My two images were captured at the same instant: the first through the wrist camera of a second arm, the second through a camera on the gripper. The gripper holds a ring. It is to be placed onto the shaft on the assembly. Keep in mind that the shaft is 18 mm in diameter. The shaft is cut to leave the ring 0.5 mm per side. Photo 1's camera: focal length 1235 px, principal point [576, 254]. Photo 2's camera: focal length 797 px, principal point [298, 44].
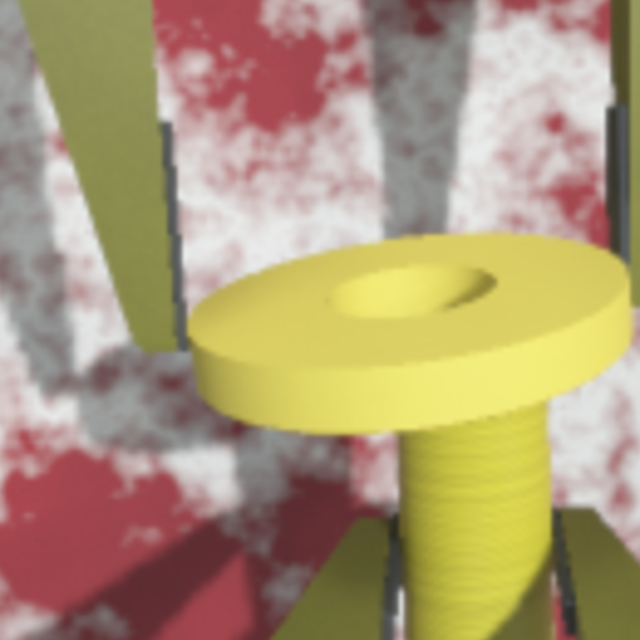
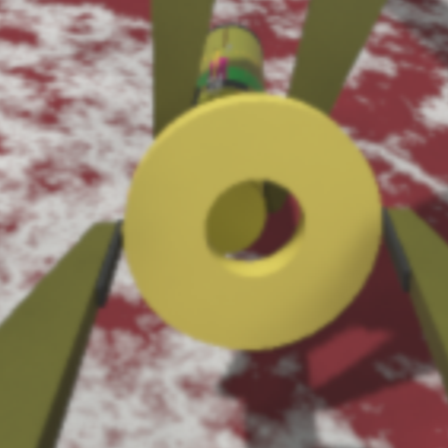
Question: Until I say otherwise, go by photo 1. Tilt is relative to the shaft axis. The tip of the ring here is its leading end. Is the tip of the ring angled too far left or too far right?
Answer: Too far right
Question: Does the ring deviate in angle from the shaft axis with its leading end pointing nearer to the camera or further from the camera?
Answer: Further
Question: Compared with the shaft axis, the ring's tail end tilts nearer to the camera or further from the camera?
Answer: Nearer
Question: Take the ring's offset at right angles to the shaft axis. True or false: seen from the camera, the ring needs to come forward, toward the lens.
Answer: False
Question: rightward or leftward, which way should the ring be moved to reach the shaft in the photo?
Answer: rightward
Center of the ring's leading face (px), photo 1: [418, 346]
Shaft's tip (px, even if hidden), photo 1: [470, 374]
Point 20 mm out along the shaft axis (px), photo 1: [464, 204]
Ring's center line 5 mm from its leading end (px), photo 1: [413, 304]
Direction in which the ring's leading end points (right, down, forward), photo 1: [0.08, 0.96, 0.27]
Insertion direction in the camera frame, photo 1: [0.02, 0.99, 0.15]
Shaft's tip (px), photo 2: [220, 214]
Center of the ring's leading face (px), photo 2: [252, 215]
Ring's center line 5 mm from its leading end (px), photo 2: [254, 224]
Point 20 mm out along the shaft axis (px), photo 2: [217, 265]
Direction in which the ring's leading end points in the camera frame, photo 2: [-0.16, -0.14, 0.98]
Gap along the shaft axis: 4.3 mm
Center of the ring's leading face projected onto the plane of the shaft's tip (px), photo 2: [251, 205]
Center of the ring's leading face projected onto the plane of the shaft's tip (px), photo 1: [420, 384]
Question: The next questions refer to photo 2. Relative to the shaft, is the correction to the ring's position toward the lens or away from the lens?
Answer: Away from the lens
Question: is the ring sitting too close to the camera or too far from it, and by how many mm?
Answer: too close to the camera, 2.0 mm
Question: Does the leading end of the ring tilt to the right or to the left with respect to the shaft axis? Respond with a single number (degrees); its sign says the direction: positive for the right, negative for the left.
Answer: -5
